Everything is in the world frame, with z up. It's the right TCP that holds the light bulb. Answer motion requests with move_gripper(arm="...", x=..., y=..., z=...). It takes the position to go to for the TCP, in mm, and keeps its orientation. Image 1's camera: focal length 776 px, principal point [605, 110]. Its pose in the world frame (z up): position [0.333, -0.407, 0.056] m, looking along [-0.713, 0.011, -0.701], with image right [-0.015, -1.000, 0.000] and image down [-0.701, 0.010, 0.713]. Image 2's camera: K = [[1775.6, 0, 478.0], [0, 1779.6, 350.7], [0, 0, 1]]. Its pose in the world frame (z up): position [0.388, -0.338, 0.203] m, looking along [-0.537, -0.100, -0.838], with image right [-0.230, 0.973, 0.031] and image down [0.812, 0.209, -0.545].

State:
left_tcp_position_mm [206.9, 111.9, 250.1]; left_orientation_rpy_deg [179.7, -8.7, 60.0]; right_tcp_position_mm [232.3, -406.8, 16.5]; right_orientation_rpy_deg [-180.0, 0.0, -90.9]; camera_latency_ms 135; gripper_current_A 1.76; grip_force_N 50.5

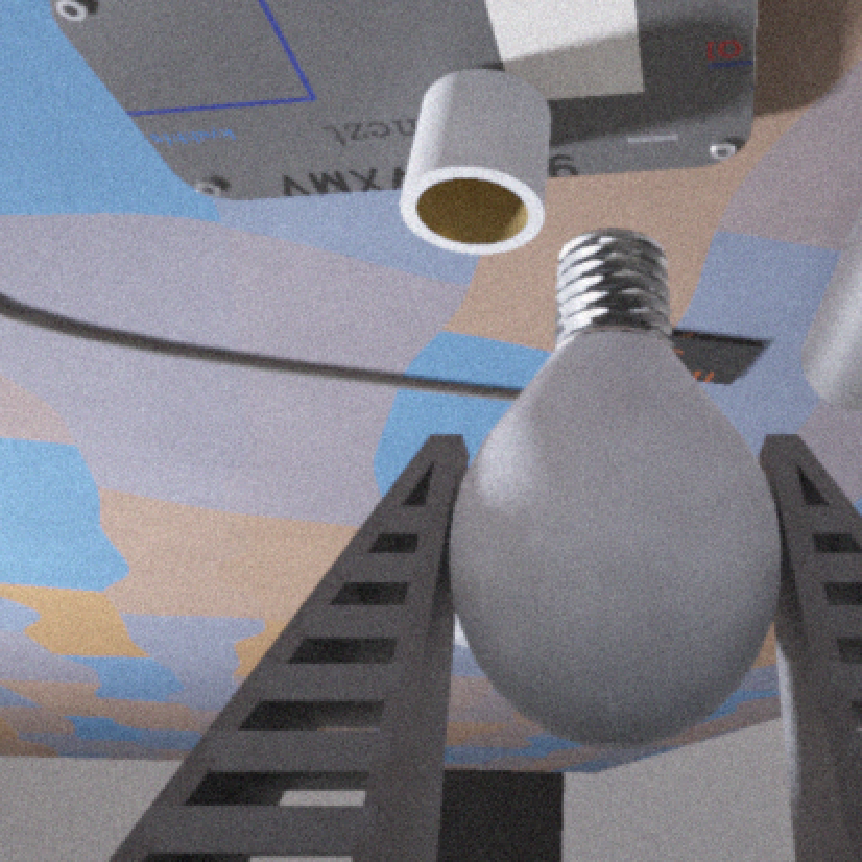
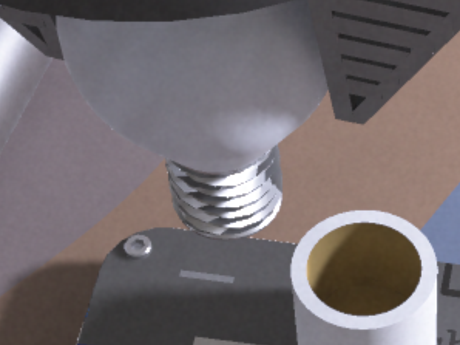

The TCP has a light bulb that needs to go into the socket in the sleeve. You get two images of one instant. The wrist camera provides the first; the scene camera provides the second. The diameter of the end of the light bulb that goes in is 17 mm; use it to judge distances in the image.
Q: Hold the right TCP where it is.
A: move_gripper(arm="right", x=232.3, y=-406.8, z=16.5)
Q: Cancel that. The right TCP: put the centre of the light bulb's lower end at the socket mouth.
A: move_gripper(arm="right", x=235.0, y=-384.9, z=9.8)
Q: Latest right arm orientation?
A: [-180.0, 0.0, -90.9]
